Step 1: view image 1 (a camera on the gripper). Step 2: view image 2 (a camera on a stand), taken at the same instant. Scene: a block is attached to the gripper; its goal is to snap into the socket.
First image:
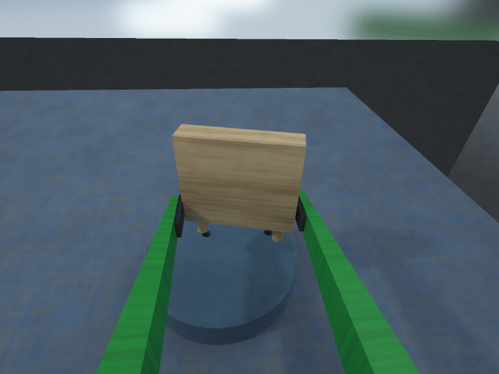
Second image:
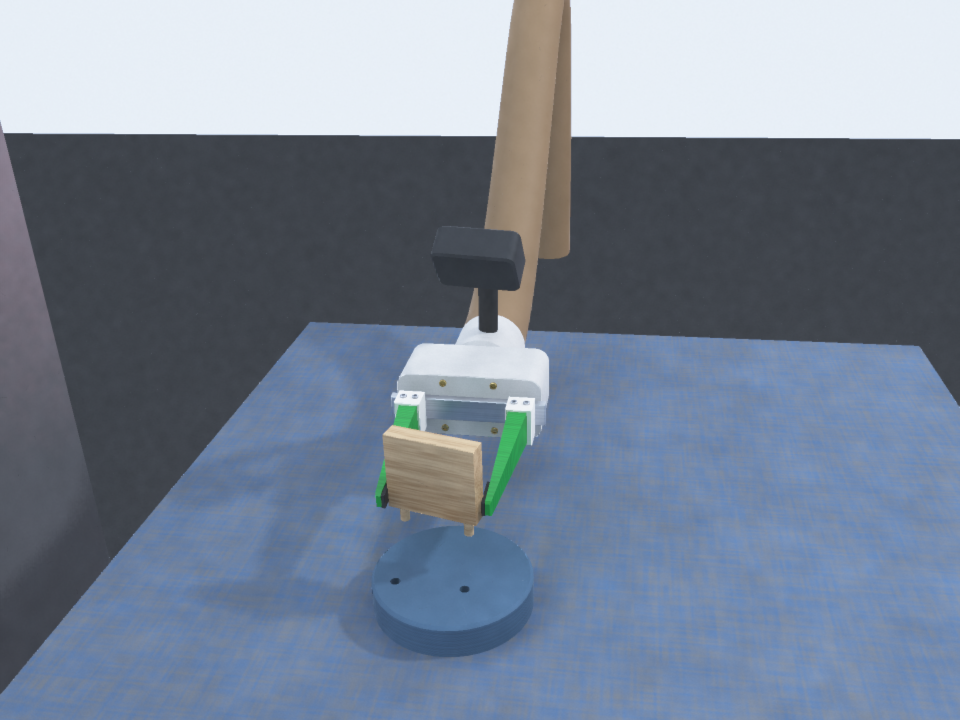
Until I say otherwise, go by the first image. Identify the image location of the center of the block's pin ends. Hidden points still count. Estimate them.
(239, 234)
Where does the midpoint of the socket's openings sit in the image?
(237, 232)
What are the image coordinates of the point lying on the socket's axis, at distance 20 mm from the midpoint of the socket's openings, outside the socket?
(237, 210)
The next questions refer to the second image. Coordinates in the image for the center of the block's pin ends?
(436, 526)
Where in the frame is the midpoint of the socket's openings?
(429, 585)
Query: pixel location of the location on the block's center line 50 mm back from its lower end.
(432, 453)
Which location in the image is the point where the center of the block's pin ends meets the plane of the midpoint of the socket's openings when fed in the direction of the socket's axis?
(438, 559)
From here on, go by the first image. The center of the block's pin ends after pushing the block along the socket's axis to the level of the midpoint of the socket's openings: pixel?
(239, 262)
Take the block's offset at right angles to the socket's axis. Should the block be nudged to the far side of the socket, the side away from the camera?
Yes
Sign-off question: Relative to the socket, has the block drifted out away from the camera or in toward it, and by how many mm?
In toward the camera, 23 mm
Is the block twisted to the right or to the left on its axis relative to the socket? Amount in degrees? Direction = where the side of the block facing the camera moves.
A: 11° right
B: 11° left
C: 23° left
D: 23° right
B
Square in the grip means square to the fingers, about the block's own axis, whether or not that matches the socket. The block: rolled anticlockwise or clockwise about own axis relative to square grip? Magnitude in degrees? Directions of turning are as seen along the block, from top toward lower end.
Clockwise, 13°
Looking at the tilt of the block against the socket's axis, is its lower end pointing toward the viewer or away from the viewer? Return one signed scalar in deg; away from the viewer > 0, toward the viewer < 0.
-1
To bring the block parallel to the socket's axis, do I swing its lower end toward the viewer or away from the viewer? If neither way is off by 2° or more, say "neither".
neither
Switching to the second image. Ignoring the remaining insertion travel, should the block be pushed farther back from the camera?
No.
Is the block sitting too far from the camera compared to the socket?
Yes
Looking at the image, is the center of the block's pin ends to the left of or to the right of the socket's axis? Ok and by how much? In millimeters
Right, 6 mm
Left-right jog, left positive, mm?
6 mm
